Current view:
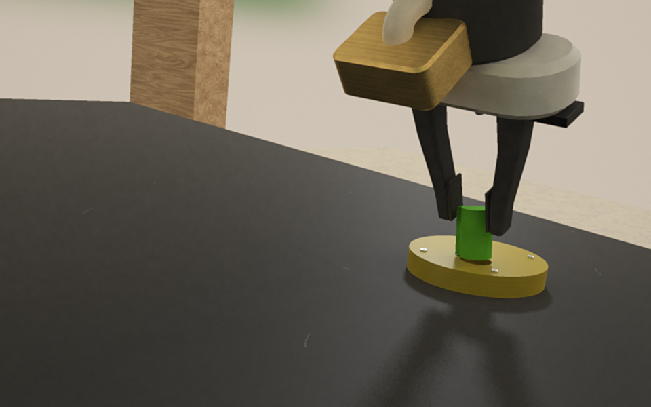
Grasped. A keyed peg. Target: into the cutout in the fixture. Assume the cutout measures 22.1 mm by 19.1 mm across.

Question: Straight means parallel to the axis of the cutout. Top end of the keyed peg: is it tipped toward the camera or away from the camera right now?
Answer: away
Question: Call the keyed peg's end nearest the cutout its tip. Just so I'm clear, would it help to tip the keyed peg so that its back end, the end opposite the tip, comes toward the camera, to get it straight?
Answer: Yes
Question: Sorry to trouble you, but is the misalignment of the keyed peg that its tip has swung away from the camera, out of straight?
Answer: No
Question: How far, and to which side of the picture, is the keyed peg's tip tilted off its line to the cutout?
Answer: 6° to the right
